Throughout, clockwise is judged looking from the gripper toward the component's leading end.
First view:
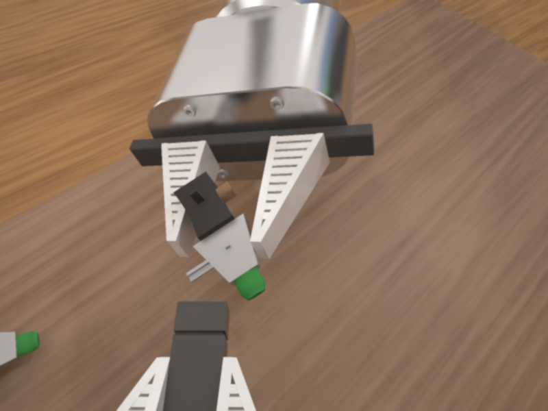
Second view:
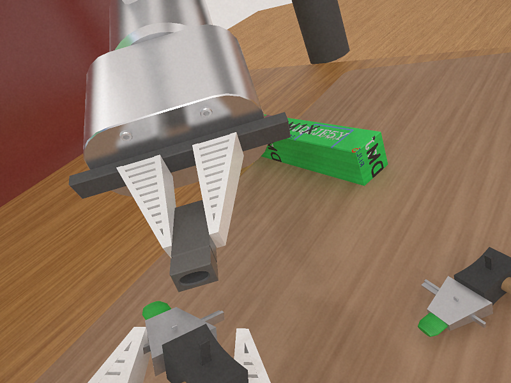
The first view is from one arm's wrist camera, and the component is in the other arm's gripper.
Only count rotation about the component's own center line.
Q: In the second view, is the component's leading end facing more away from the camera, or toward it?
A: away
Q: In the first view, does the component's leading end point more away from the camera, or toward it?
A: toward
